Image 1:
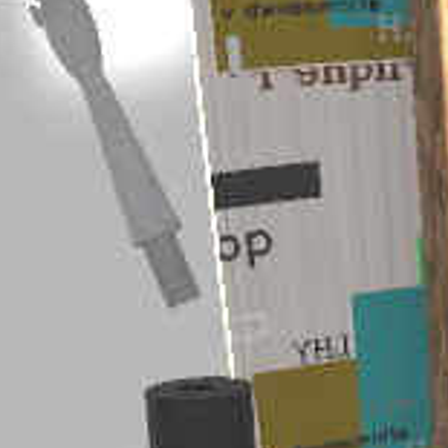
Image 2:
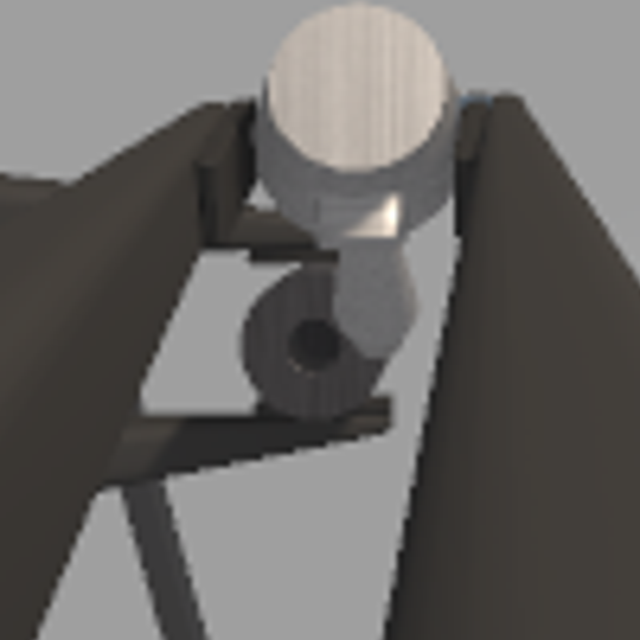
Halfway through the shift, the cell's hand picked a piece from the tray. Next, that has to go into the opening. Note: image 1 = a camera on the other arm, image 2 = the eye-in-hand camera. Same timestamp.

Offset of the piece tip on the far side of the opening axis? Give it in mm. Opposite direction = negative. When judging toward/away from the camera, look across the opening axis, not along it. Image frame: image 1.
7.7
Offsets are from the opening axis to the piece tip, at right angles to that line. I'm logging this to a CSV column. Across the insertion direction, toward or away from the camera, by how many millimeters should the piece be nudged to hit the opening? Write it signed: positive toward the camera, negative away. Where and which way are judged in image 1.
7.7
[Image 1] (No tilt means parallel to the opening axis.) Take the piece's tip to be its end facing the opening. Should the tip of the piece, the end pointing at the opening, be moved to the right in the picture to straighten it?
No
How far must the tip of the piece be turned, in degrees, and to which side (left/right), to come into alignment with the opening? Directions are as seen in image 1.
19.5 degrees, left
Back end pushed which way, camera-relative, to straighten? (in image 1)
Toward the camera.
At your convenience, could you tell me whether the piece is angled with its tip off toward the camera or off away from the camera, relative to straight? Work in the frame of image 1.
Toward
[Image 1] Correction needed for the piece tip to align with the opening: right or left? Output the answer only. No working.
Right
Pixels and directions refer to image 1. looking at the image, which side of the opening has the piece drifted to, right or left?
left
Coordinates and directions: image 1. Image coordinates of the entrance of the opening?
(198, 387)
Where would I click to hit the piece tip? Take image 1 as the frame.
(185, 302)
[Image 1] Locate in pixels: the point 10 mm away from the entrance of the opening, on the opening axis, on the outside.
(194, 317)
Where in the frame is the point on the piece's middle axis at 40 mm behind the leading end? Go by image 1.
(83, 60)
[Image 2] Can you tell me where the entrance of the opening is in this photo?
(313, 346)
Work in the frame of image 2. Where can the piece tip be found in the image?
(378, 334)
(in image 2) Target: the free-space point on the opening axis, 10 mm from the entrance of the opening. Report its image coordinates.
(303, 358)
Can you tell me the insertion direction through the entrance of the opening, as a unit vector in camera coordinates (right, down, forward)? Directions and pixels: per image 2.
[-0.06, -0.13, 0.99]
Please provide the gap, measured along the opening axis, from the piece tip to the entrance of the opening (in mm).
11.3 mm
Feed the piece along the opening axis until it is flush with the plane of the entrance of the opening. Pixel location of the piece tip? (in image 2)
(385, 322)
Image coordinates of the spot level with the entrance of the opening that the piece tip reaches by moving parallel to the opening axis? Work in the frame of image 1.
(189, 377)
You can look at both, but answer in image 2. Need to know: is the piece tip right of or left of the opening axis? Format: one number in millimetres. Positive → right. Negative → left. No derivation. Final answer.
7.4
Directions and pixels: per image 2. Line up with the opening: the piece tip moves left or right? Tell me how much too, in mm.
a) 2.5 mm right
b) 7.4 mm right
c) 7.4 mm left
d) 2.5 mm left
c
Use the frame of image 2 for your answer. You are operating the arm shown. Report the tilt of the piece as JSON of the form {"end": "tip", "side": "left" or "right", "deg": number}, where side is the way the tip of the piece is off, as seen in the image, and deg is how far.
{"end": "tip", "side": "left", "deg": 2.5}
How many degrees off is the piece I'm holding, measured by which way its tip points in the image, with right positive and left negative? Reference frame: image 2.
-2.5°
